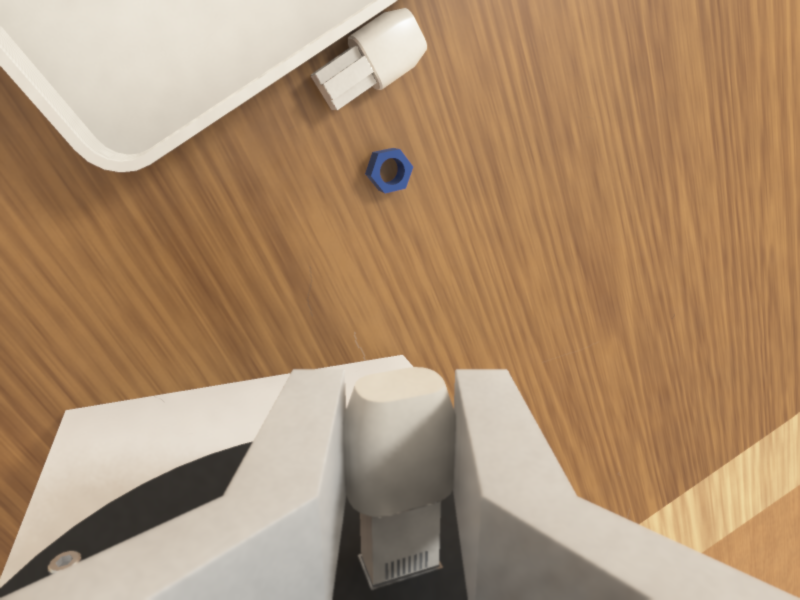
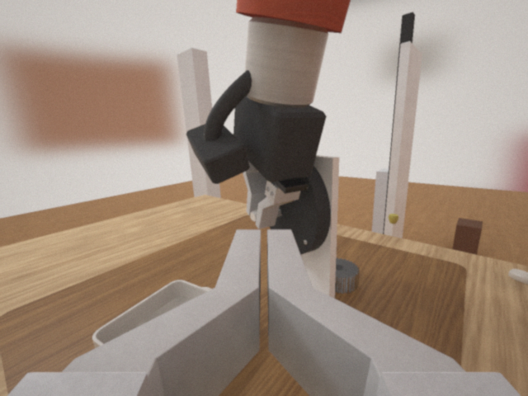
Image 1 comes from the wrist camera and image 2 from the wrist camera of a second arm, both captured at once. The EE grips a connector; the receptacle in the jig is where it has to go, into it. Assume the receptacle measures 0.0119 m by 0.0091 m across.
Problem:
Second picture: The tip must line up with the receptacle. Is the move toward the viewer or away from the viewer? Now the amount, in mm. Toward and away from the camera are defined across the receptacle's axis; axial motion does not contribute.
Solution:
Away, 0.1 mm

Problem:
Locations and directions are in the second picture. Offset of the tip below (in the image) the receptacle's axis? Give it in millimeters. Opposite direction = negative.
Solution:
0.0

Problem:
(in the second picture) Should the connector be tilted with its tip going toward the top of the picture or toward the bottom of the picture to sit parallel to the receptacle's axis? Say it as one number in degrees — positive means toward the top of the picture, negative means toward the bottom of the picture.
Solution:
0
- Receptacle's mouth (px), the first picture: (399, 561)
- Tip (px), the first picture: (399, 560)
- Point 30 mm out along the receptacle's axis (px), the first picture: (399, 408)
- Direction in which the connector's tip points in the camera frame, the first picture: [0.00, 0.94, 0.34]
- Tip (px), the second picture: (278, 211)
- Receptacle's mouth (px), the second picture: (278, 211)
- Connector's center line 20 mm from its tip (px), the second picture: (263, 214)
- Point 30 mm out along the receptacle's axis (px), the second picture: (256, 216)
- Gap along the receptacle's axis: 0.2 mm
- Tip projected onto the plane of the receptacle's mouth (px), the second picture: (278, 211)
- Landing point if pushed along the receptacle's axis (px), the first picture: (399, 561)
